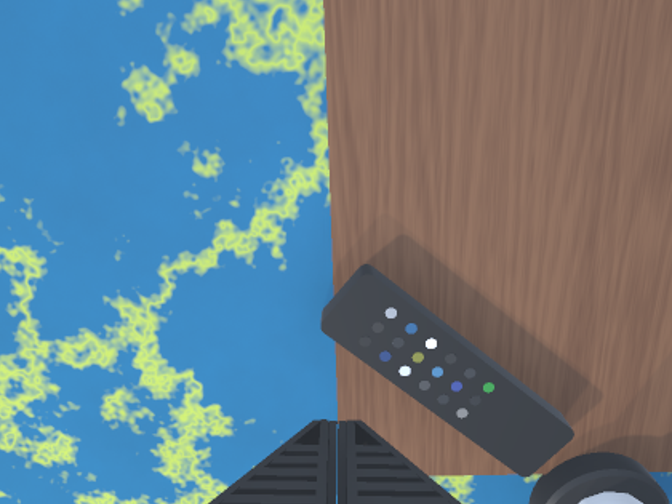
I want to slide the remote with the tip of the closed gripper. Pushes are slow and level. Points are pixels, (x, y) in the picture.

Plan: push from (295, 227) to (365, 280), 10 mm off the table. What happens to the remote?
It slides along with almost no turn.
